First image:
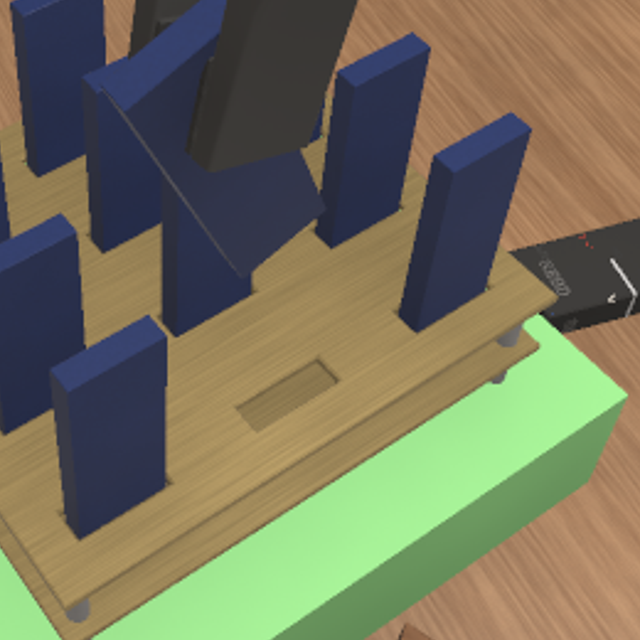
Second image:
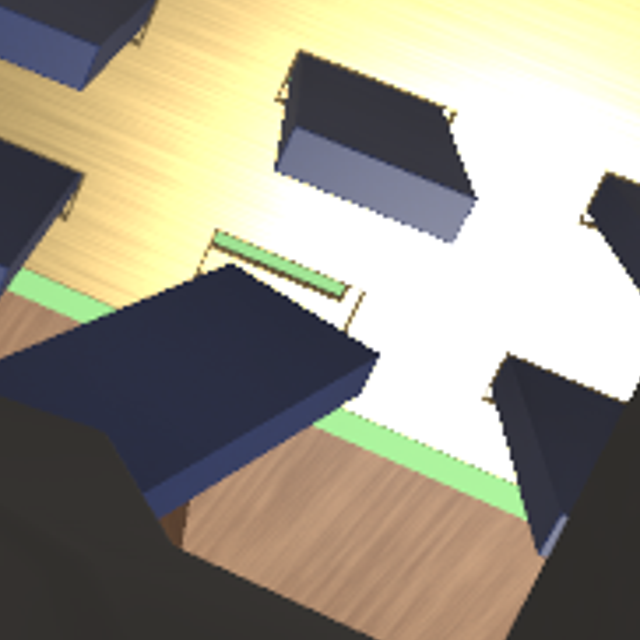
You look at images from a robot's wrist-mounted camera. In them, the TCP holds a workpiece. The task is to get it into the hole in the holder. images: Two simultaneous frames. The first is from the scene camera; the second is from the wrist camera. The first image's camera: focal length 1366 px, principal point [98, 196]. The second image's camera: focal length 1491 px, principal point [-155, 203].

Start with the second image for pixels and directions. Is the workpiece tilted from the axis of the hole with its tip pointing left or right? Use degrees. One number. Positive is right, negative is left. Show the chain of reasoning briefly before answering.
Tip at [295, 326]
30 mm back along its center line: [156, 396]
If it were straight, that would be at [288, 420]
The difference has a component of 134.6 px left
At about 10.25 px/mm, that's 134.6 / 10.25 = 13.1 mm
Its rear end leans asin(13.1 / 30) = 26° that way, so its tip points right
Answer: +26
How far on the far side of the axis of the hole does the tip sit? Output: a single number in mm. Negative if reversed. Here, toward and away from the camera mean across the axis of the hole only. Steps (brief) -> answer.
The second image: tip at [295, 326], hole at [279, 284]
The first image: tip at [275, 234], hole at [287, 392]
Let g be the gap along the axis, d the offset away from the second image's camera, and s the offset to the right in the second image
s ≈ 2.6 mm
In the second image it looks 4.6 mm out along the axis: 0.28 g + 0.96 d - 0.02 s = 4.6
In the first image it looks 29.1 mm out along the axis: 0.55 g - 0.38 d + 0.74 s = 29.1
Solving: g = 43.9 mm, d = -8.0 mm
Answer: -8.0
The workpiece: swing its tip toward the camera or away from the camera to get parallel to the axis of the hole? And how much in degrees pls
Away, 1°
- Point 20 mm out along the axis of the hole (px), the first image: [294, 336]
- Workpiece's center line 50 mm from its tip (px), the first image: [220, 138]
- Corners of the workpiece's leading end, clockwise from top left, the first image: [224, 258], [307, 188], [326, 209], [243, 279]
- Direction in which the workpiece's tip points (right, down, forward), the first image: [0.29, 0.32, 0.90]
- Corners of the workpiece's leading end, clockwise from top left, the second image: [232, 261], [382, 353], [362, 394], [215, 300]
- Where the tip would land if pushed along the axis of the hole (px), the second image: [302, 232]
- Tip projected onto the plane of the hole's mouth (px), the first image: [262, 365]
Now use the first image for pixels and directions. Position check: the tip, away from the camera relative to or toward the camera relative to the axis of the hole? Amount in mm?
Away, 6.0 mm
